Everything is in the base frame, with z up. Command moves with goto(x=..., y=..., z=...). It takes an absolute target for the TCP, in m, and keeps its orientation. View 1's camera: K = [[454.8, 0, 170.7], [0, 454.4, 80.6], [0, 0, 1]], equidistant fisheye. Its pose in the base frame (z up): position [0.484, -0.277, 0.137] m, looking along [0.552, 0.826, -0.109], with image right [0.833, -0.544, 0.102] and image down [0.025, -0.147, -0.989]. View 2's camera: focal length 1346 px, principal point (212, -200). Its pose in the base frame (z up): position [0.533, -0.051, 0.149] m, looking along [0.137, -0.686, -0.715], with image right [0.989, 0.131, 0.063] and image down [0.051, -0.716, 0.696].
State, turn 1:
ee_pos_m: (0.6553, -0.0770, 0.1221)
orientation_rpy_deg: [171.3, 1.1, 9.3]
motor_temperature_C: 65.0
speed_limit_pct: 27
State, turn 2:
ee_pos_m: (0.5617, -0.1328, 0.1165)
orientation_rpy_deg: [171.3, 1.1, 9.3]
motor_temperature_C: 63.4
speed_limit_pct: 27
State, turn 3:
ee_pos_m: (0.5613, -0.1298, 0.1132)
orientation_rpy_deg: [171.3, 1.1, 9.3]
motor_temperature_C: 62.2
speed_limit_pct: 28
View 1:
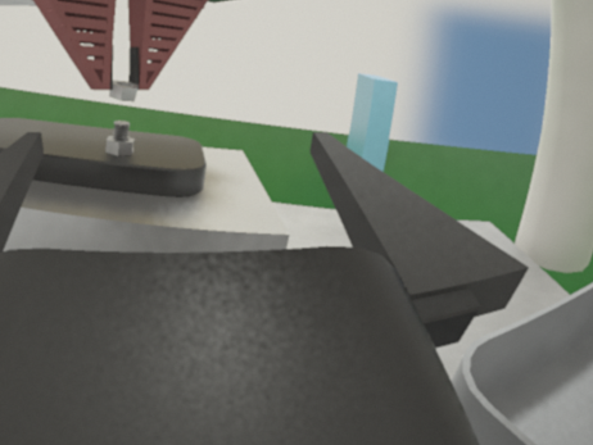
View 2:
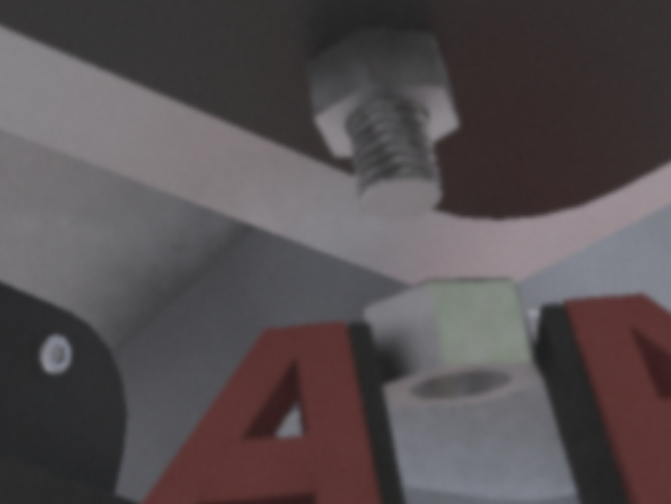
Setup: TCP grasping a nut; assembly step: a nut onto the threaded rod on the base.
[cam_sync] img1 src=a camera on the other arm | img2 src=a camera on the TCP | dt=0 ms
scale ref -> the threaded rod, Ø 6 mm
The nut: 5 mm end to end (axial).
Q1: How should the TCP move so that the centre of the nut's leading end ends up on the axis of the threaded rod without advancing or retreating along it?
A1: goto(x=0.5606, y=-0.1327, z=0.1132)
